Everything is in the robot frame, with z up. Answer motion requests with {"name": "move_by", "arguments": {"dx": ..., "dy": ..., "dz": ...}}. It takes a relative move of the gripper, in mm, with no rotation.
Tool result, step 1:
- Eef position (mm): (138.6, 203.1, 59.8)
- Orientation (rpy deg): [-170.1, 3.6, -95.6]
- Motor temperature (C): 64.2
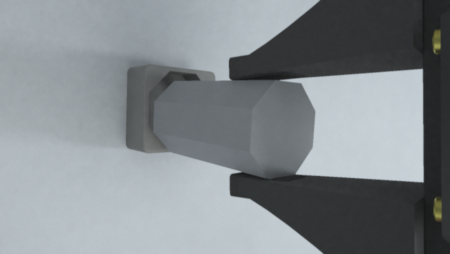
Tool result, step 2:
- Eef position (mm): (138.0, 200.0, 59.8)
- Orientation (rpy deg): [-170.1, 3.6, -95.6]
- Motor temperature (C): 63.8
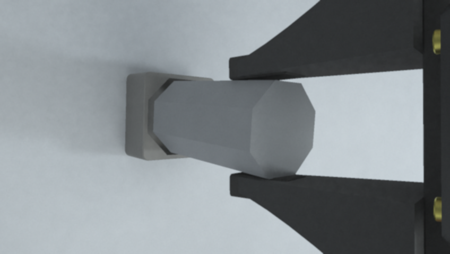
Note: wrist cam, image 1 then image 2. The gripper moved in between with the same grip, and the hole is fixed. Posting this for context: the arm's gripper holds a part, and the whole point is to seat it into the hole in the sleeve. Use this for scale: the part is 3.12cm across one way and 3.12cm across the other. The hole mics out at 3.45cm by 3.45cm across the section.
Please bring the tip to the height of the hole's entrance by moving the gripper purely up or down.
{"name": "move_by", "arguments": {"dx": 0.0, "dy": 0.0, "dz": -4.3}}

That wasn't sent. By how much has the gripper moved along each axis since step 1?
(-0.6, -3.1, 0.0)
